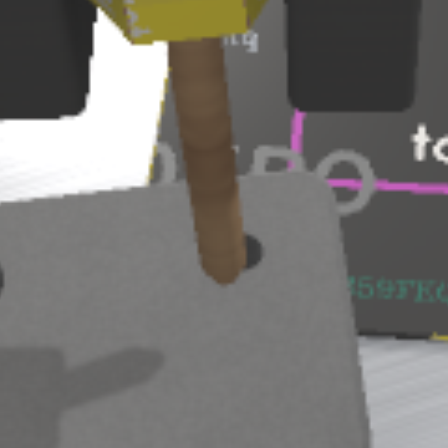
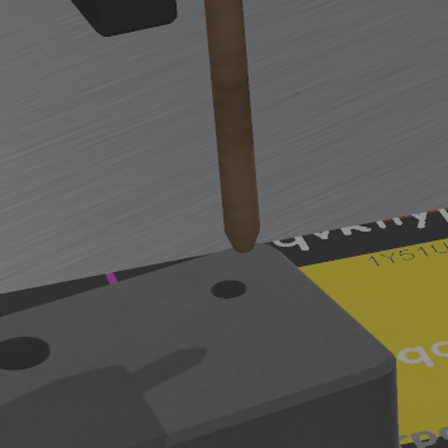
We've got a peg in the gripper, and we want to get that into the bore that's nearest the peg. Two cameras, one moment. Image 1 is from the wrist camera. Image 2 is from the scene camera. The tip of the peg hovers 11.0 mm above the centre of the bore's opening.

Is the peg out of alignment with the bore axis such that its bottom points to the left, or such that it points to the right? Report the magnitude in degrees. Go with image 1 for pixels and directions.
0.4° right

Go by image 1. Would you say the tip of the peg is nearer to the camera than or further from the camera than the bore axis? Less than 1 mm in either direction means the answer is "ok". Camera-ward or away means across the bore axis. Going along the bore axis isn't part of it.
nearer

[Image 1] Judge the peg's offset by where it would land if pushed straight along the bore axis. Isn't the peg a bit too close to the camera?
Yes

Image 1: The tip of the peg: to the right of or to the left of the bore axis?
left

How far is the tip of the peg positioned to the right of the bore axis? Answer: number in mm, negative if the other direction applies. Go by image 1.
-1.8

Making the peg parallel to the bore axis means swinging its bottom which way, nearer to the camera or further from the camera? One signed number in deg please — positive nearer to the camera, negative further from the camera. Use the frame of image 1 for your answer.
0.0

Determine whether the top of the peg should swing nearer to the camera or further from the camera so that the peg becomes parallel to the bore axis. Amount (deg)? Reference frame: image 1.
0.0°

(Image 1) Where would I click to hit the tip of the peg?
[225, 274]

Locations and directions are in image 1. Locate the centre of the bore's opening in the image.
[240, 252]

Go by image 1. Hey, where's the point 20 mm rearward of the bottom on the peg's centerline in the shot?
[207, 147]

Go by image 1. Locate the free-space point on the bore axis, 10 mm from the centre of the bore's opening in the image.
[235, 196]

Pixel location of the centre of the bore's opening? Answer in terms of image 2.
[228, 289]

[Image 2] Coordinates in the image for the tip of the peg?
[243, 248]

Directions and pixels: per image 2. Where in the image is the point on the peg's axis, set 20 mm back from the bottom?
[231, 97]

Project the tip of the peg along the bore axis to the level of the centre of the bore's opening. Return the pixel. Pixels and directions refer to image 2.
[249, 325]

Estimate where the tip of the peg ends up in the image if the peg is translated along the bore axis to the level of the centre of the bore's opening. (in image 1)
[232, 332]

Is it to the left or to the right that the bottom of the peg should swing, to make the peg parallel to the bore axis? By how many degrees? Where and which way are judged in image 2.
0.4° left
